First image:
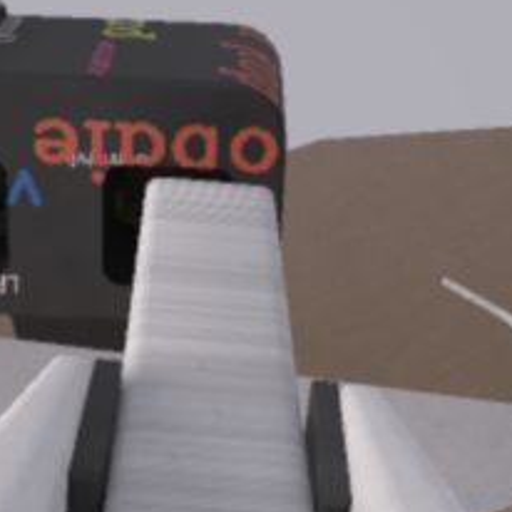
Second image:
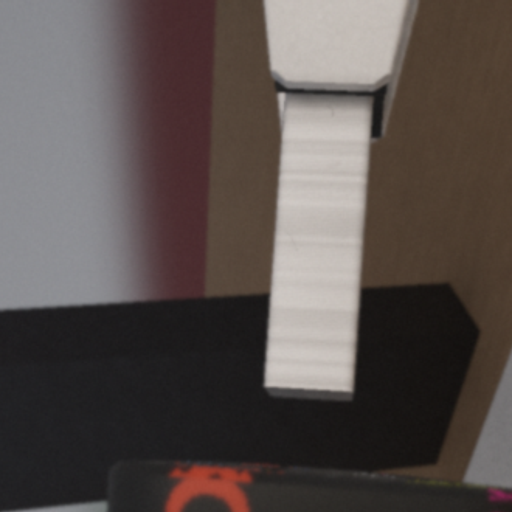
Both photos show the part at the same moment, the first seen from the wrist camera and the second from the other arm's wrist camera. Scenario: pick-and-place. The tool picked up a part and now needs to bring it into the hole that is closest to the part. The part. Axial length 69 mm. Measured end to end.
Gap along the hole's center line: 11.8 mm
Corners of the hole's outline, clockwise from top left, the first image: (102,162), (235,168), (230,291), (101,284)
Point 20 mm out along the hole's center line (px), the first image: (155,298)
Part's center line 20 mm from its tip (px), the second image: (318,269)
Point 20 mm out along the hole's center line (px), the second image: (335,339)
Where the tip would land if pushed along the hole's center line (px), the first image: (209,203)
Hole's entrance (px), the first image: (167,228)
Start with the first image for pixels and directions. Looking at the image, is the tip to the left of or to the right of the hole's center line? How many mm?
4.5 mm right
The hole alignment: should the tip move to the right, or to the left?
Left
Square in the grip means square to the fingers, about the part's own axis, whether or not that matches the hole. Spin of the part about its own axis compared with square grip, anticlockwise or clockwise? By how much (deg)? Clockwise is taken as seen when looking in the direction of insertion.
0 deg
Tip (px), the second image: (309,393)
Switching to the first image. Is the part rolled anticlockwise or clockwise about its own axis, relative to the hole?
Clockwise
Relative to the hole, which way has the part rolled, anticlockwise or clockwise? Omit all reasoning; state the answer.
Clockwise
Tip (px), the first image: (205,241)
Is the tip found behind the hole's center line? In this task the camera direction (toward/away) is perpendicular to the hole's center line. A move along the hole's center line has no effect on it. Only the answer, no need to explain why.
No
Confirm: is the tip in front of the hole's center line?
Yes
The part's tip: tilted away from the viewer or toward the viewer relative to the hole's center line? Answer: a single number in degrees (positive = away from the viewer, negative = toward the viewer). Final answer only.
0
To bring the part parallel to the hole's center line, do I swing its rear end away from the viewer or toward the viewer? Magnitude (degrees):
0 deg
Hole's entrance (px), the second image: (326,469)
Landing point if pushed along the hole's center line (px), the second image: (304,467)
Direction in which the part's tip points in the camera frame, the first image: [0.03, -0.37, 0.93]
